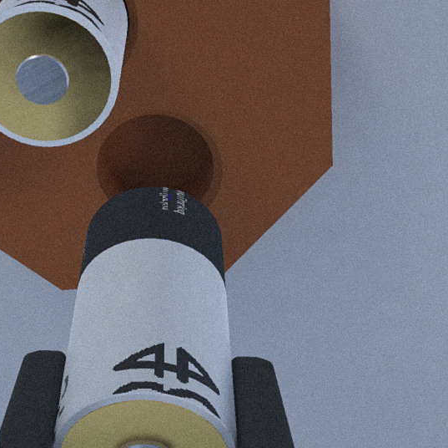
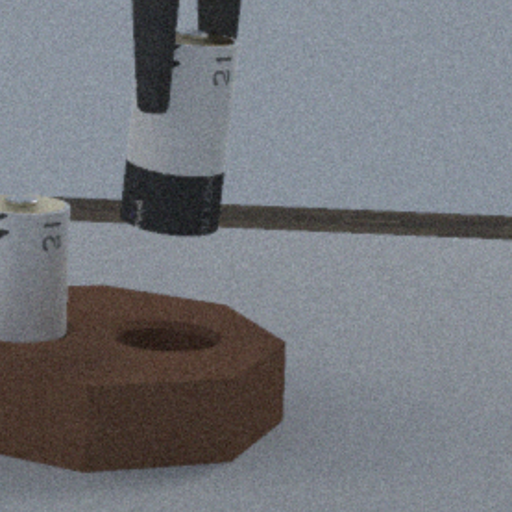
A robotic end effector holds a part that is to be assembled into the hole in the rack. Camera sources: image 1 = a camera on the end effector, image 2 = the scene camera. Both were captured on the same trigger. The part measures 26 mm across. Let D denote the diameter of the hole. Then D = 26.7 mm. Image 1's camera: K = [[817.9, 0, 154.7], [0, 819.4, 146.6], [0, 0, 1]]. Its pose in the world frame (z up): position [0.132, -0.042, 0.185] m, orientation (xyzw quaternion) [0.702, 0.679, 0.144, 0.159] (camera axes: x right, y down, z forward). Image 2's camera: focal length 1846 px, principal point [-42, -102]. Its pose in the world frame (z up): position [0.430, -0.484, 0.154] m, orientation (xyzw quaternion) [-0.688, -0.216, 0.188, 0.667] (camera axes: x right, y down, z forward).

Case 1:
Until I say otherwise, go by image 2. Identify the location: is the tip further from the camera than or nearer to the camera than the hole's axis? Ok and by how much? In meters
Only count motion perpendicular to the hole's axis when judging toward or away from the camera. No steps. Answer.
further, 0.0002 m

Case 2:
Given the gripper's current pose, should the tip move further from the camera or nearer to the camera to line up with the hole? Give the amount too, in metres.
nearer, 0.0002 m

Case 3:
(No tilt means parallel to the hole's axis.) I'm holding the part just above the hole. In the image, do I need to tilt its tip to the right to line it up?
Yes

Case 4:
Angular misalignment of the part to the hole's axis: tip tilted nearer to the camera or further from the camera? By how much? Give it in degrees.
further, 3°

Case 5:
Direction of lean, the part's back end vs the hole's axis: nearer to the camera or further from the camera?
nearer
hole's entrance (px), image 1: [154, 172]
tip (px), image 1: [154, 242]
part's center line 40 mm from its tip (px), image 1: [147, 404]
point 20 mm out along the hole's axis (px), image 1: [153, 216]
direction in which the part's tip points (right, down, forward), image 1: [0.03, -0.50, 0.86]
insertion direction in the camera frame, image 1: [0.01, -0.42, 0.91]
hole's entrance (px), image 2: [164, 335]
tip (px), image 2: [168, 222]
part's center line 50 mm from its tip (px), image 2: [190, 36]
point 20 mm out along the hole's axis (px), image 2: [166, 260]
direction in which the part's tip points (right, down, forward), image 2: [-0.10, 0.99, 0.11]
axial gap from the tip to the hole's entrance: 0.0299 m
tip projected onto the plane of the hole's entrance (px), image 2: [164, 334]
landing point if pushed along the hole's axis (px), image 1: [156, 172]

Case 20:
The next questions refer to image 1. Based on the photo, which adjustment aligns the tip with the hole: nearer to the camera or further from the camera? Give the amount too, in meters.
0.0000 m
